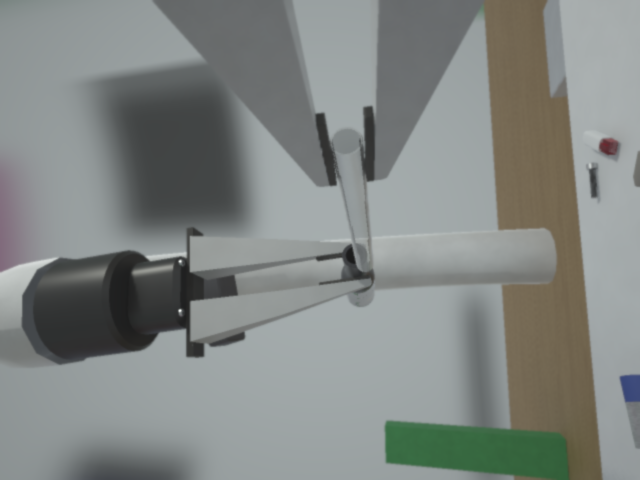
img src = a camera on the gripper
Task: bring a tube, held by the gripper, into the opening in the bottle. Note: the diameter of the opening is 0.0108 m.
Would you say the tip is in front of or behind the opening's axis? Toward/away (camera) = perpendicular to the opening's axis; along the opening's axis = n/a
In front

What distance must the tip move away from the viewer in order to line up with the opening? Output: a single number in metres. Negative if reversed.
0.0089

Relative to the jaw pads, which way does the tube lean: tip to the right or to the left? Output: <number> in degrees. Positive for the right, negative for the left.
1

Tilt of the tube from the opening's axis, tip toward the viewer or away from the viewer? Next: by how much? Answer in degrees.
3° toward

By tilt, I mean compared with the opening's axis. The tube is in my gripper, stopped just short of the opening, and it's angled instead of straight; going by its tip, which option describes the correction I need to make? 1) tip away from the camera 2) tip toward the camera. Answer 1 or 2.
1

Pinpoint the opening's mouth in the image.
(354, 255)

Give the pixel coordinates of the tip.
(365, 263)

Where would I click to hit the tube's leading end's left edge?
(356, 264)

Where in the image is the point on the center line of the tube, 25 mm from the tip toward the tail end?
(363, 248)

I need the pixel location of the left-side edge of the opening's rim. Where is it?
(345, 256)

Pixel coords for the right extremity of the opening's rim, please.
(363, 254)

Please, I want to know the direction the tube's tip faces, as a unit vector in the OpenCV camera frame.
[0.15, 0.35, 0.92]

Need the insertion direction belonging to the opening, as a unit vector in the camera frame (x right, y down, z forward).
[0.12, 0.31, 0.94]

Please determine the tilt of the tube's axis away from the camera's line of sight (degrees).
17

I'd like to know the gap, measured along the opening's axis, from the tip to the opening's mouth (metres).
0.0118

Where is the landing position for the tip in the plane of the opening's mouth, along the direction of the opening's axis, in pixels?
(365, 268)

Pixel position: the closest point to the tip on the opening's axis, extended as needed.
(353, 249)

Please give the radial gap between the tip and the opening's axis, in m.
0.0106
